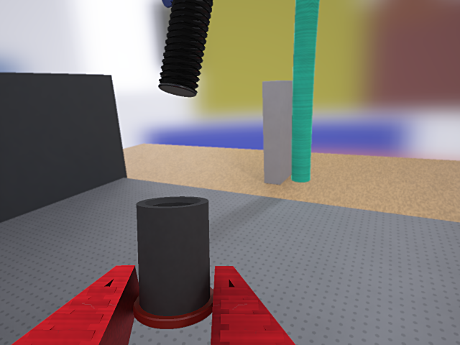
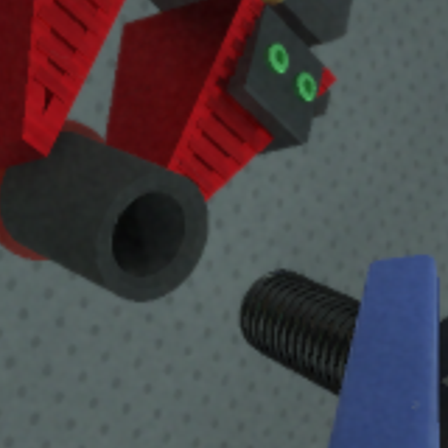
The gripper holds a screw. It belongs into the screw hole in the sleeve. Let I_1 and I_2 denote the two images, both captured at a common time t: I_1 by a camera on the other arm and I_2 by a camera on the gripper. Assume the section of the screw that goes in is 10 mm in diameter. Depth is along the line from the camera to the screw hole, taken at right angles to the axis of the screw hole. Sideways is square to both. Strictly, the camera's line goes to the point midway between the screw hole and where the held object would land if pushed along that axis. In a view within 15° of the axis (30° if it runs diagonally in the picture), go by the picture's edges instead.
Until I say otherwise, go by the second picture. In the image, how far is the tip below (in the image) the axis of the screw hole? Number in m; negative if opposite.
0.0019
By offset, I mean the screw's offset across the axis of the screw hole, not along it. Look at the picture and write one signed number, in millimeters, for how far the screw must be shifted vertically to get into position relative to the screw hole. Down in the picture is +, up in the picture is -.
-1.9 mm
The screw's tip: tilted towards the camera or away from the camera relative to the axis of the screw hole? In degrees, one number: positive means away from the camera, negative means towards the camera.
11
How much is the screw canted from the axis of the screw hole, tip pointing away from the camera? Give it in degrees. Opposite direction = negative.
11
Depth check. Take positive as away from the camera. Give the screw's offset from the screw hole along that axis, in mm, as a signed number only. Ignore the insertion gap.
-1.7
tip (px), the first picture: [177, 91]
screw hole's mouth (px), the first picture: [173, 201]
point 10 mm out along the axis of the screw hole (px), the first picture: [172, 160]
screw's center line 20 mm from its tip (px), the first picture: [191, 12]
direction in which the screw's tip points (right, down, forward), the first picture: [-0.17, 0.98, 0.01]
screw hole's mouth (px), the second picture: [154, 236]
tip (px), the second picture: [275, 311]
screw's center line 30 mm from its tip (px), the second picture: [433, 389]
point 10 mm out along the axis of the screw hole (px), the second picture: [201, 258]
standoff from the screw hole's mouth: 0.0271 m
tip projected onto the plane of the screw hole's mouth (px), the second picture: [138, 246]
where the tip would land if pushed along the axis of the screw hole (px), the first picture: [180, 200]
